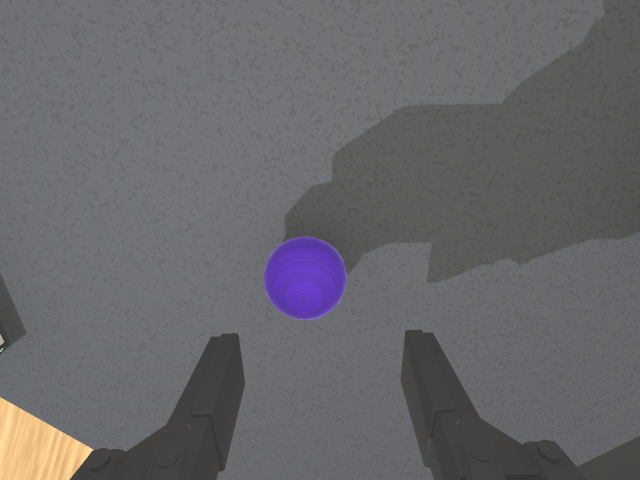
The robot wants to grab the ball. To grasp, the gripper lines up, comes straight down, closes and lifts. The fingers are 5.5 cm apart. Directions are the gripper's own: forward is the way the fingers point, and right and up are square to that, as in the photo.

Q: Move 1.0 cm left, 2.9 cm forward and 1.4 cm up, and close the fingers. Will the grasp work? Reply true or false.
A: true

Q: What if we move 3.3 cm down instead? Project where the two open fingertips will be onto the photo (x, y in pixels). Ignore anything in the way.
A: (251, 426) and (395, 423)

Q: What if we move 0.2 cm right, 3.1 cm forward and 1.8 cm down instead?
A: (264, 341) and (387, 339)
